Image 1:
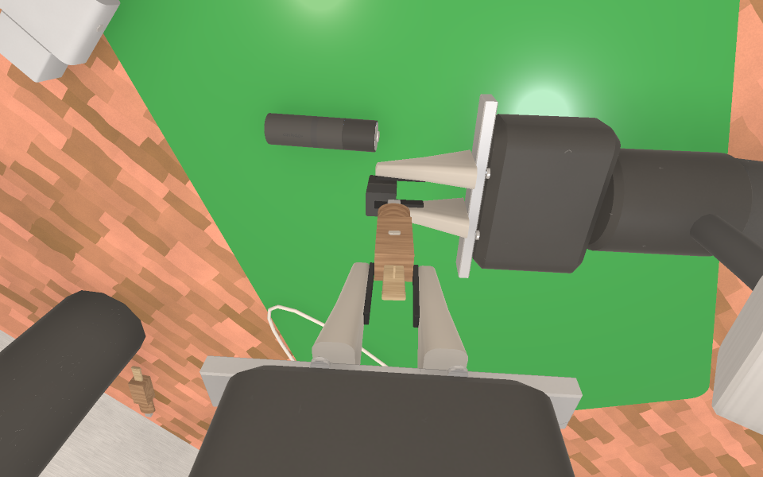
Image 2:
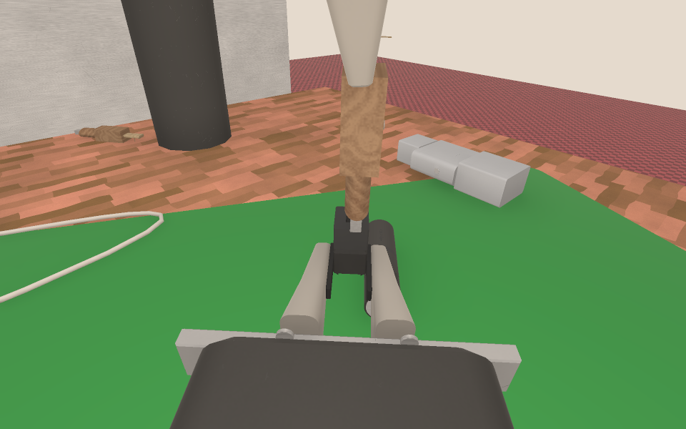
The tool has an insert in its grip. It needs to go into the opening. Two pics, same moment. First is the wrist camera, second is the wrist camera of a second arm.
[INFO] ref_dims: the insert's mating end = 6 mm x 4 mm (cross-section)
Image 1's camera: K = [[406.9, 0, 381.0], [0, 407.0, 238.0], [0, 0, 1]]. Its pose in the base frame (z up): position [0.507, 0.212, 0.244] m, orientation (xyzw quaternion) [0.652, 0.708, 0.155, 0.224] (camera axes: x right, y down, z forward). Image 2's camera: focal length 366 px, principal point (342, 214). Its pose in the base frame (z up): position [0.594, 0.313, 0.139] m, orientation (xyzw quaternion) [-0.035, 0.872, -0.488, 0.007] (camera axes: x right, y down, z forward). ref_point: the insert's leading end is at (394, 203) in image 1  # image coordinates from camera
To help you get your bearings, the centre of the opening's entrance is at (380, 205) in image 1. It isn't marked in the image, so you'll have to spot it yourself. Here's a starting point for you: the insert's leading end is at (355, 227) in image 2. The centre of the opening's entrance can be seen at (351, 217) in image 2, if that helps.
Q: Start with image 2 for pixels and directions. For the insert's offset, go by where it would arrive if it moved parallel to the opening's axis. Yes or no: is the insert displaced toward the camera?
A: Yes
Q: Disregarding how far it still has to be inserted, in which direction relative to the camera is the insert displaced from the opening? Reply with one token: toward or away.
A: toward
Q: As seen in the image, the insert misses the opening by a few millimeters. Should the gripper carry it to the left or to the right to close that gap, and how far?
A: To the left, 1.6 mm
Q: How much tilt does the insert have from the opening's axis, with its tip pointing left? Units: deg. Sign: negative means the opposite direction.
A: 0
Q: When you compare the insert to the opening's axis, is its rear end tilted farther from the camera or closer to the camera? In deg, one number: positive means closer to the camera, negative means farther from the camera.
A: +1
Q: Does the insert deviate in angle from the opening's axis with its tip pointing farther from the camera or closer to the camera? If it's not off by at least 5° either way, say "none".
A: none
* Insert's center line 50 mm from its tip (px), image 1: (393, 260)
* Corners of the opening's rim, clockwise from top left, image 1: (374, 200), (387, 201), (386, 209), (374, 208)
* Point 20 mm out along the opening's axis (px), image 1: (378, 224)
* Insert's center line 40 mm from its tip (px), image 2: (361, 122)
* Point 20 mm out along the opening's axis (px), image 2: (353, 170)
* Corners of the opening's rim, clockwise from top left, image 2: (346, 212), (357, 213), (357, 222), (345, 222)
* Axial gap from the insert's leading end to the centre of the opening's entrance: 0.5 mm
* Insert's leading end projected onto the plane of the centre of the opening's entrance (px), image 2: (355, 228)
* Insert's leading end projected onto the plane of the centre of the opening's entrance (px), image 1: (394, 202)
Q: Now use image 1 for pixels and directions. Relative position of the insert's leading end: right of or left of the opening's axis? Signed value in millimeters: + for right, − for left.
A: +6.4
